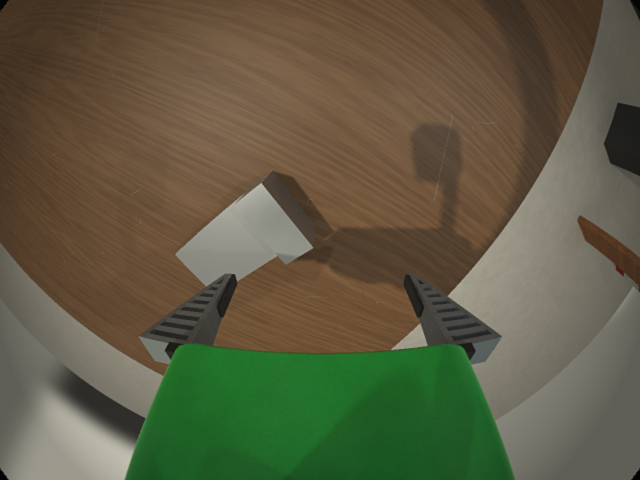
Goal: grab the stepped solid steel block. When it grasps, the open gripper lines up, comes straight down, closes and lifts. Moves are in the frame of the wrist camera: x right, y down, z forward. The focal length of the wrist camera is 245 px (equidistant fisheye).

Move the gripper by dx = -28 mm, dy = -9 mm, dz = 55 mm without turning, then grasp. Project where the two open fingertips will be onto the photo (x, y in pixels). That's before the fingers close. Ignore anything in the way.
[227, 257] and [349, 258]

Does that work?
No.
